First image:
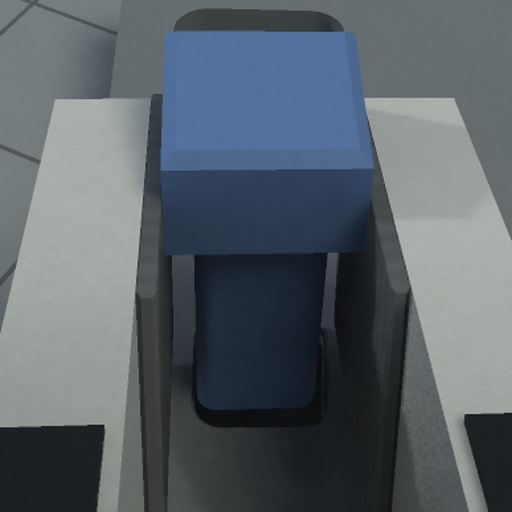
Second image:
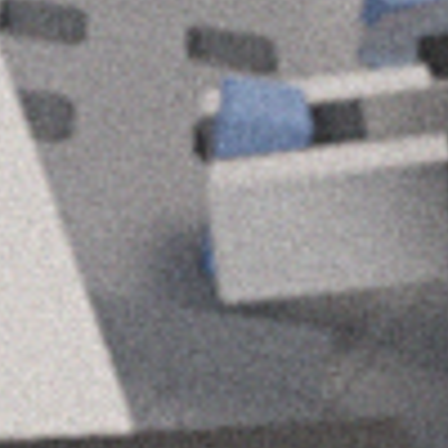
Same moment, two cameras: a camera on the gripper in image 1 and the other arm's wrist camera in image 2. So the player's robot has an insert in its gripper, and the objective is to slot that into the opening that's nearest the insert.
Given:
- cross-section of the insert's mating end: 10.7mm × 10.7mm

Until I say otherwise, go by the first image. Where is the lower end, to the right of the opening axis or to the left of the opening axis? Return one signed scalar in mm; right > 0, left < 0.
-0.7
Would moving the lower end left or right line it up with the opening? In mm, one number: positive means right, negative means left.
0.7
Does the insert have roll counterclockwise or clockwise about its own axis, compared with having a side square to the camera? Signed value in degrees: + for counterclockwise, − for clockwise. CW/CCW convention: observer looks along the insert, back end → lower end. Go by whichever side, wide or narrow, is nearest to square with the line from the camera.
3.5
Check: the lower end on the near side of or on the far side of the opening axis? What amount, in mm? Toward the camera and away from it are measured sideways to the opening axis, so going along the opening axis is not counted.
0.6 mm to the far side
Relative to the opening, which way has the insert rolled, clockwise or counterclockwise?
Counterclockwise
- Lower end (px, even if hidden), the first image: (254, 362)
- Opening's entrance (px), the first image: (261, 369)
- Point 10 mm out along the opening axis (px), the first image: (264, 302)
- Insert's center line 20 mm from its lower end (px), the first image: (259, 219)
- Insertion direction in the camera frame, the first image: [-0.06, 0.71, 0.70]
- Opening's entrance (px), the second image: (234, 262)
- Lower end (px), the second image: (231, 263)
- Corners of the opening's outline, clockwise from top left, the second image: (202, 239), (266, 249), (267, 285), (201, 276)
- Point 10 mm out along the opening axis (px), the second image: (244, 216)
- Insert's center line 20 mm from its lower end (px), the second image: (252, 170)
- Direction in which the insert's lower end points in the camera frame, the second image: [-0.07, 0.88, 0.47]
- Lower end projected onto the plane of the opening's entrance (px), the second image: (231, 263)
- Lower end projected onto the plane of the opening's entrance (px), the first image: (254, 363)
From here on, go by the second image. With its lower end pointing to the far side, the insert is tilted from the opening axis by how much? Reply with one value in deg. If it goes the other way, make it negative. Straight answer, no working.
0.0
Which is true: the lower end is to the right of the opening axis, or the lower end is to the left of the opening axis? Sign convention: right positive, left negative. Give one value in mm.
-0.5
